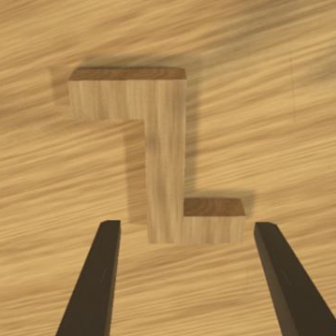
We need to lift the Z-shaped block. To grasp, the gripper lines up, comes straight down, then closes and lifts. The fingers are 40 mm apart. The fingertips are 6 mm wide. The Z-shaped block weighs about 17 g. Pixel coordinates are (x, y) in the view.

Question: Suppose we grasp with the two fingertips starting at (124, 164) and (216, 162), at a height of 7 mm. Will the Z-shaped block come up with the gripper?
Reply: Yes.
